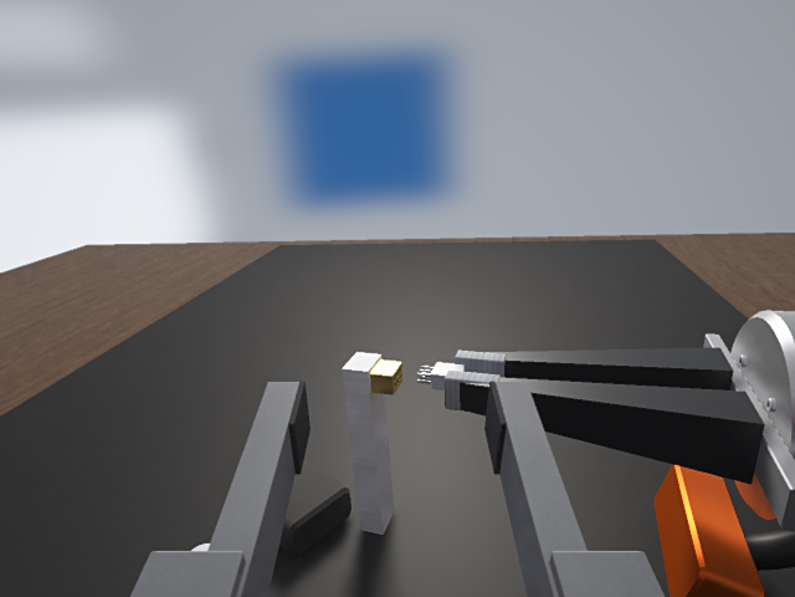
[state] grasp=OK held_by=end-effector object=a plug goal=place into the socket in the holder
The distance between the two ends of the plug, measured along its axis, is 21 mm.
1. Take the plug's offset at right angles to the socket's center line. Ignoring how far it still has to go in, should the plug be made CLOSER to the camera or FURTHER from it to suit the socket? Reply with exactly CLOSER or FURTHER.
CLOSER
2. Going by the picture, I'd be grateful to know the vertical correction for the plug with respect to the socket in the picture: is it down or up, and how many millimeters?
Down, 3.2 mm
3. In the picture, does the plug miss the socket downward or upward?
It misses upward in the picture.
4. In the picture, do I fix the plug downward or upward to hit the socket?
Fix it downward in the picture.
